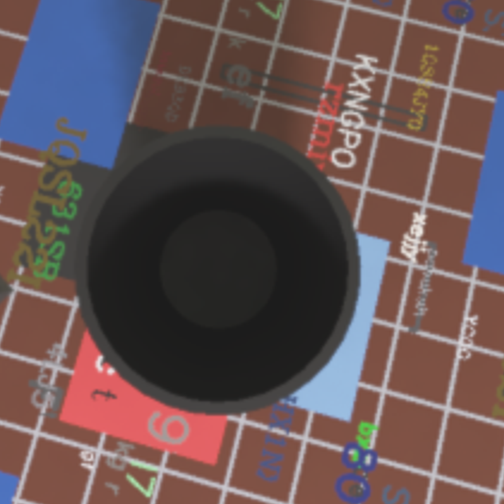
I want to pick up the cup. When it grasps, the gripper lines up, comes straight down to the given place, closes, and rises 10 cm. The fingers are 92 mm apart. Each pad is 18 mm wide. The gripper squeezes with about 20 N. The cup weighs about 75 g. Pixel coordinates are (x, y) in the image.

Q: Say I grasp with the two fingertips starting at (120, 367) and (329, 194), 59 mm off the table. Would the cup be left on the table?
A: No
